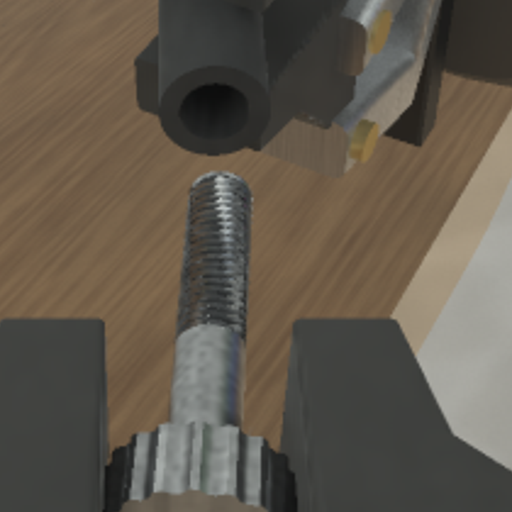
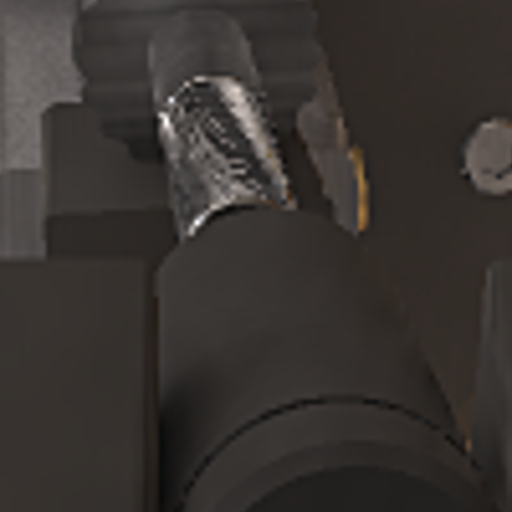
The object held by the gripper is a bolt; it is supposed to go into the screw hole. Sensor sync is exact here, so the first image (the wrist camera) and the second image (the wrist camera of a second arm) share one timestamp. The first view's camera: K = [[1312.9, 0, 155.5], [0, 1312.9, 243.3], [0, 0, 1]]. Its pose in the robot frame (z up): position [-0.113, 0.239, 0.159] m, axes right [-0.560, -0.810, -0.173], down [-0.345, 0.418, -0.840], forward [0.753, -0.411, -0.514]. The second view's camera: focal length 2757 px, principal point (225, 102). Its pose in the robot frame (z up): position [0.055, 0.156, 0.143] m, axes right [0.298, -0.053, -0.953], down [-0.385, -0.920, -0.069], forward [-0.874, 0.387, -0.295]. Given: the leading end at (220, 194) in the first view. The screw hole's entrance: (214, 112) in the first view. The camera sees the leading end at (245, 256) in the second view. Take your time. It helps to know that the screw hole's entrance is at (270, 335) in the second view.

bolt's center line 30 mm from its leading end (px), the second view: (194, 38)
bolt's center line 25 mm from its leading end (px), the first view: (202, 457)
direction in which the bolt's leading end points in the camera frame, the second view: [0.08, 0.30, -0.95]
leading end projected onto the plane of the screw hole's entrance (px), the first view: (216, 112)
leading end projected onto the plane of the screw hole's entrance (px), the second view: (269, 338)
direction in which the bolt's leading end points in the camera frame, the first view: [0.08, -0.68, 0.73]
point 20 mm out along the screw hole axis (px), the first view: (224, 284)
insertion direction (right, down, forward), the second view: [0.07, 0.22, -0.97]
